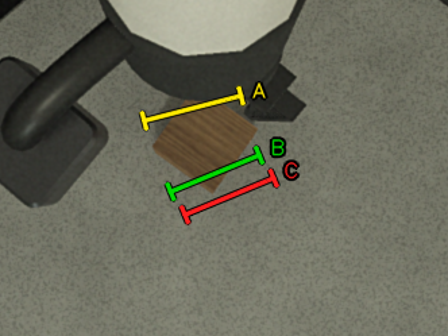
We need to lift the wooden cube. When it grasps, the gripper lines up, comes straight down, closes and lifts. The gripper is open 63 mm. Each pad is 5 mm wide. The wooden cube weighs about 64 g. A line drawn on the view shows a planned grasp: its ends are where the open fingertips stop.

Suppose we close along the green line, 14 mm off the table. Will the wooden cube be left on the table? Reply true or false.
true
